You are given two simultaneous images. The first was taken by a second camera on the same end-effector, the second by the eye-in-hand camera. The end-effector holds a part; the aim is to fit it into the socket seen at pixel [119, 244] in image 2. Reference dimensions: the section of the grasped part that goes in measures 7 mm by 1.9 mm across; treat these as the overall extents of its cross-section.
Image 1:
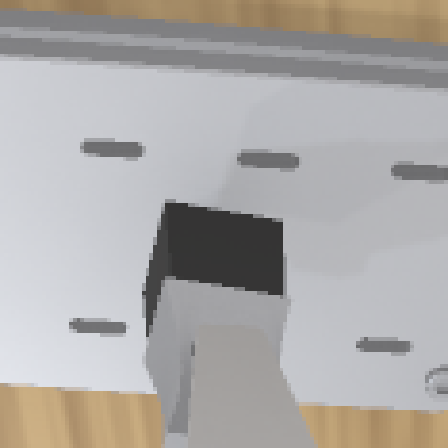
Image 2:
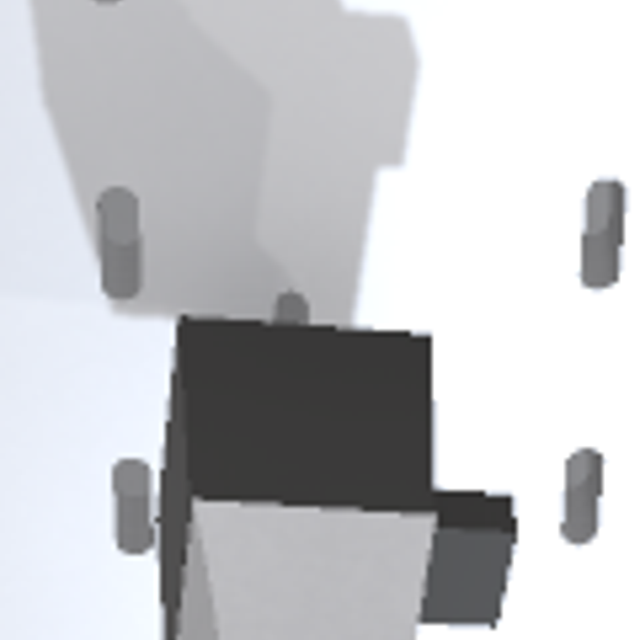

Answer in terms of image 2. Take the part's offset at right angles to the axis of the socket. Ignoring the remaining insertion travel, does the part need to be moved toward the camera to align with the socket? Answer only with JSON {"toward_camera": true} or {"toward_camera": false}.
{"toward_camera": true}

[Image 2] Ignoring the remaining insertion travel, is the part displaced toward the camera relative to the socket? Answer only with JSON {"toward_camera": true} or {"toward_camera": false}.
{"toward_camera": false}

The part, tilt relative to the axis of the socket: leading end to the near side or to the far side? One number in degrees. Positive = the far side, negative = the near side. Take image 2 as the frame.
0

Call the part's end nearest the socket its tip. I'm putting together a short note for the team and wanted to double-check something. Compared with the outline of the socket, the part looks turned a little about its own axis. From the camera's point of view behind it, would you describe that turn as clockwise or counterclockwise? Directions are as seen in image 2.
Clockwise

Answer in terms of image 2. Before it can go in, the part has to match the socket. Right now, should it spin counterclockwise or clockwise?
counterclockwise

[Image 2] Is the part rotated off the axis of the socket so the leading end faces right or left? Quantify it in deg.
0 degrees

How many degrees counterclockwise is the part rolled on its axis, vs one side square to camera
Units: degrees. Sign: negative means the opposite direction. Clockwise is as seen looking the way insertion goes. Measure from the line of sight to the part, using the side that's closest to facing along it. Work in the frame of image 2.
-8
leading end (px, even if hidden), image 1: (208, 220)
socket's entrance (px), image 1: (268, 160)
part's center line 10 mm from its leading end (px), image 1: (212, 267)
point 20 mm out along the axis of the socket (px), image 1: (282, 254)
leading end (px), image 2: (286, 335)
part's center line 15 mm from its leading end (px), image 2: (294, 517)
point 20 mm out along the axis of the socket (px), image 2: (112, 491)
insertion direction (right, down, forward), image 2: [-0.03, -0.63, 0.78]
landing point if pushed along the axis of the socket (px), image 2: (286, 333)
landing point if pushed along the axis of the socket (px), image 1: (208, 220)

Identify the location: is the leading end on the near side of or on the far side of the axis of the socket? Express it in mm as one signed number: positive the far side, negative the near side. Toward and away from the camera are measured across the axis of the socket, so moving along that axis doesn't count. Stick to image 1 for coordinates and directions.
7.2

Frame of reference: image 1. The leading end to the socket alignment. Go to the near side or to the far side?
near side
